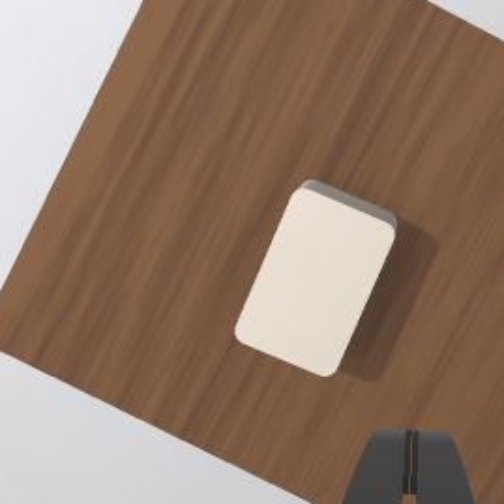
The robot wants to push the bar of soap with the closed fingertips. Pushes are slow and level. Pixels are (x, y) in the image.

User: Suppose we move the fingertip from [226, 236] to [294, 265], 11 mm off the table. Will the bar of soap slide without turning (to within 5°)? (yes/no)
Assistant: yes
